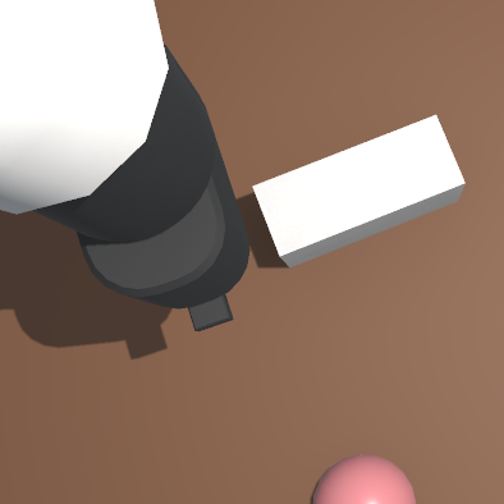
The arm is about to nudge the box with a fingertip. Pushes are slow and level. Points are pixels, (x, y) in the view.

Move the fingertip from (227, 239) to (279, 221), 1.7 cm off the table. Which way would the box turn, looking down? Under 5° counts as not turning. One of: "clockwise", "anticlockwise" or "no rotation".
no rotation
